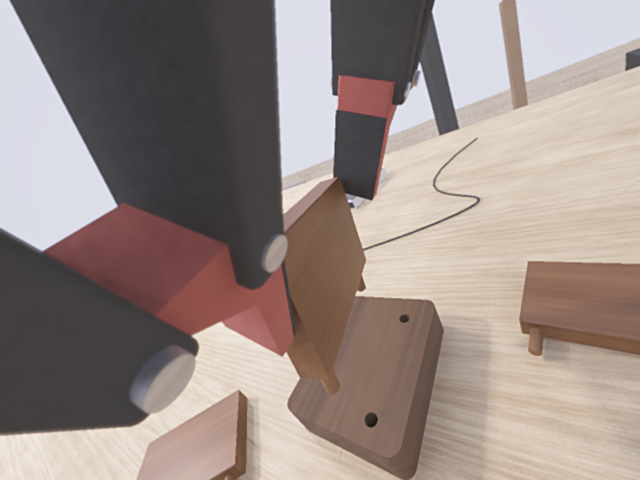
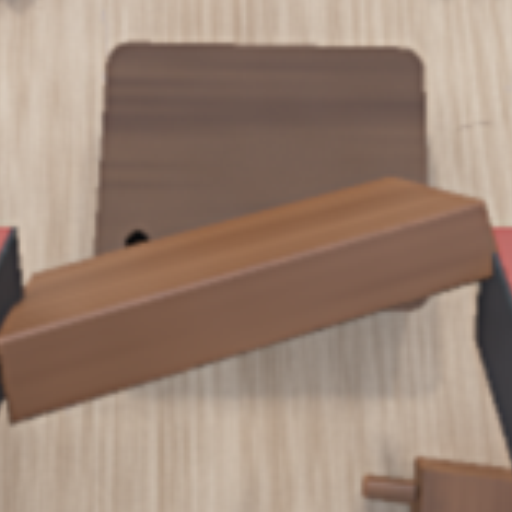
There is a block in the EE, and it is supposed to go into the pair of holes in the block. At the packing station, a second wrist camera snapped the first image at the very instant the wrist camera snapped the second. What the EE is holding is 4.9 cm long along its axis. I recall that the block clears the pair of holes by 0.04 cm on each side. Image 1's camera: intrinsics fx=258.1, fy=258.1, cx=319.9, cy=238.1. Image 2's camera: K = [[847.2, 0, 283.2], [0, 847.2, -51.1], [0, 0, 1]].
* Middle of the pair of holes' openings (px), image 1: (390, 362)
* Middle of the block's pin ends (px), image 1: (350, 329)
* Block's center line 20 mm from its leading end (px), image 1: (333, 283)
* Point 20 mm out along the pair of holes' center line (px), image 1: (372, 330)
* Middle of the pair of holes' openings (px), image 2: (253, 244)
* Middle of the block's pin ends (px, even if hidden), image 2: (217, 240)
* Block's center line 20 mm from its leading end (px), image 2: (232, 261)
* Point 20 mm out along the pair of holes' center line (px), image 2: (256, 254)
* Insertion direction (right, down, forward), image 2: [-0.06, 0.25, 0.97]
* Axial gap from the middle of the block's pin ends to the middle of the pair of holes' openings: 28.4 mm
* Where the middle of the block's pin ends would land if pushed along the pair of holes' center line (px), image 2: (220, 228)
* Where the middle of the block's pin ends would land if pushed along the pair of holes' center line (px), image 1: (378, 375)

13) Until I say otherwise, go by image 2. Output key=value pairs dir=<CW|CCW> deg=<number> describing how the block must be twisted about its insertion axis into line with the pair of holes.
dir=CW deg=14

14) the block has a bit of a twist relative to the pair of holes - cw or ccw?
ccw

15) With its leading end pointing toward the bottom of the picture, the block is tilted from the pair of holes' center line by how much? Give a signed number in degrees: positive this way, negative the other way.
-4

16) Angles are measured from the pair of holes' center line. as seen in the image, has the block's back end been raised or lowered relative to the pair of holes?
it's been lowered.

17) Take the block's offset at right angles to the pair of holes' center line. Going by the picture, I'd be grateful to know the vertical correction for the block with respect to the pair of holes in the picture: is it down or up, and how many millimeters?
Down, 3.0 mm

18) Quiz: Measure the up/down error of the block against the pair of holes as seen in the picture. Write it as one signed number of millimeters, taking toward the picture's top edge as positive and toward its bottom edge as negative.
+3.0 mm

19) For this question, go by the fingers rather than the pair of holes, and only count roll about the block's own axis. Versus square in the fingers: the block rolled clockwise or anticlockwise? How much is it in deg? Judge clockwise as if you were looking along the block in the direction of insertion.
13° anticlockwise

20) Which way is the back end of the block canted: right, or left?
It's canted right.

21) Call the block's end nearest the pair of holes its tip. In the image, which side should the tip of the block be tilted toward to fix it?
Right

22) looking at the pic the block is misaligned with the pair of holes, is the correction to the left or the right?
to the right

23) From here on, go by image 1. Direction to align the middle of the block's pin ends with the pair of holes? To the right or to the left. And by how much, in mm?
6.8 mm right

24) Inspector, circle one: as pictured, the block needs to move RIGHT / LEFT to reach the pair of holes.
Right

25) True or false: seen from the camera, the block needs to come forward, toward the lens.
False
